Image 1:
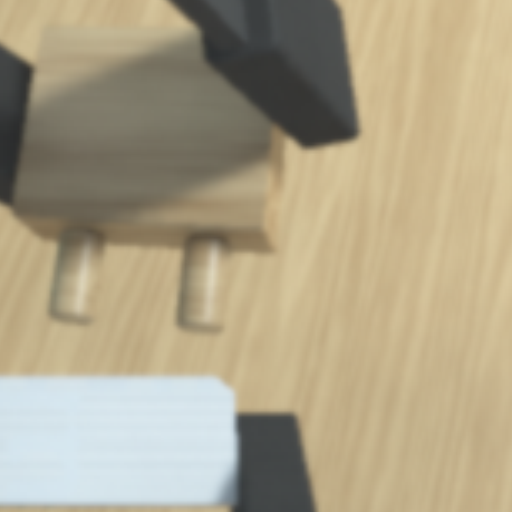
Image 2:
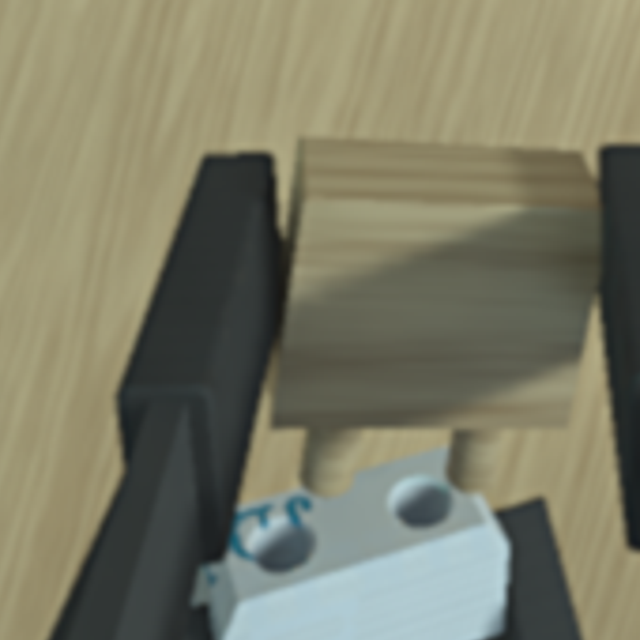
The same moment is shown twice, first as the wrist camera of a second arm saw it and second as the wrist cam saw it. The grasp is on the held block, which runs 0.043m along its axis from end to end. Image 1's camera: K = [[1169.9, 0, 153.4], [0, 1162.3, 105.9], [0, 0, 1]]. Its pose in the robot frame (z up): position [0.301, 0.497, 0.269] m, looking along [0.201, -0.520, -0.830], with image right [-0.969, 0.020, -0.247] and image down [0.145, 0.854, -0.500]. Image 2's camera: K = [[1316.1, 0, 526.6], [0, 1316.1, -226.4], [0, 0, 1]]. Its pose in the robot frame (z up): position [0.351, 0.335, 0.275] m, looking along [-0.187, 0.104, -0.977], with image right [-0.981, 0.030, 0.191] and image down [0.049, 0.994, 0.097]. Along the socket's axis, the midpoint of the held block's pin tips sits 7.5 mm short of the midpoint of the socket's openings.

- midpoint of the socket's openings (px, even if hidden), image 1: [99, 383]
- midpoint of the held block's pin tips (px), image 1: [134, 325]
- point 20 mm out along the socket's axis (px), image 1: [102, 242]
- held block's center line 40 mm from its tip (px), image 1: [166, 60]
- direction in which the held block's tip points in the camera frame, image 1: [-0.11, 0.93, -0.34]
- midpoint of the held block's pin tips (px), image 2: [398, 479]
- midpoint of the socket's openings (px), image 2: [353, 522]
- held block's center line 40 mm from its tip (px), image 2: [450, 192]
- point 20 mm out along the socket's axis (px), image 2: [358, 390]
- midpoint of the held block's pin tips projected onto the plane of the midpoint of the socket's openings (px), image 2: [396, 528]
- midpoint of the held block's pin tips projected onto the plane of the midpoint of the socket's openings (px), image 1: [134, 381]
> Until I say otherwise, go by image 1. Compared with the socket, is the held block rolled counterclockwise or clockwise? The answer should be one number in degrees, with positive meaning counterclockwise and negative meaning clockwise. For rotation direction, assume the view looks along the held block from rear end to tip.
-13.0
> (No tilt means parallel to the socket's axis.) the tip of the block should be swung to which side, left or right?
right
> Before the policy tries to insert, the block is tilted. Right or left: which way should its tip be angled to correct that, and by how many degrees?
Right, 6.5 degrees
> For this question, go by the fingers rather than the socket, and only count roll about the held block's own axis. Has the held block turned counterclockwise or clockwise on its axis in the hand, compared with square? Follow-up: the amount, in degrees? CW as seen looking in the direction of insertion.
counterclockwise, 10.8 deg
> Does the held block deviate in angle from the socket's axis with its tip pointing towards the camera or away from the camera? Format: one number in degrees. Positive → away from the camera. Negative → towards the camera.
0.4
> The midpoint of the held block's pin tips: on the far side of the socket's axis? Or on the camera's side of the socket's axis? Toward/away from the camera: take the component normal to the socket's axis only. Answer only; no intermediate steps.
camera's side
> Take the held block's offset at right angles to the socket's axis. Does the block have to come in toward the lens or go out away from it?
out
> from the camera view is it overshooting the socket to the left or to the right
to the right
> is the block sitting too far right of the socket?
yes
